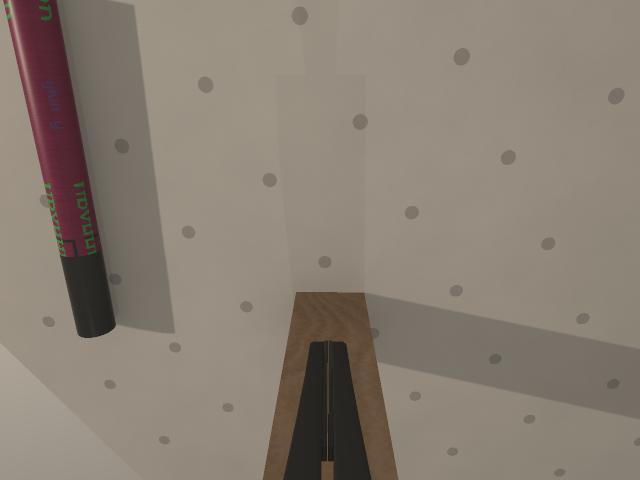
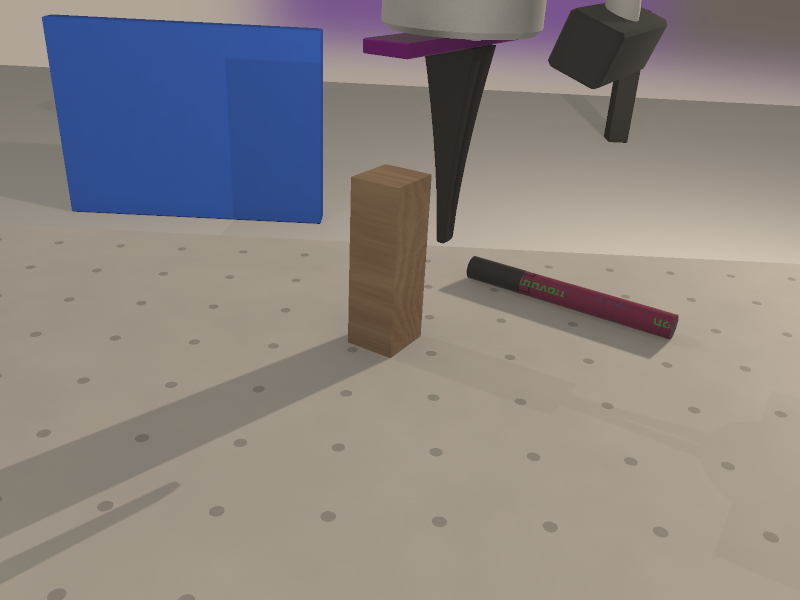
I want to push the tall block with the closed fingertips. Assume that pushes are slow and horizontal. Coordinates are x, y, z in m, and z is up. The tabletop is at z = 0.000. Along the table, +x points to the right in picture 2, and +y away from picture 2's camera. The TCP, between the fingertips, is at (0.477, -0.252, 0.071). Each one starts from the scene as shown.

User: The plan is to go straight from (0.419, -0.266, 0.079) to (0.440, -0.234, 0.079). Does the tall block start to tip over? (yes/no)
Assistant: yes

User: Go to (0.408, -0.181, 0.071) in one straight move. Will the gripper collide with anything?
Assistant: Yes

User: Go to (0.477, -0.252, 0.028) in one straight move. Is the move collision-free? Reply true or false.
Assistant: true
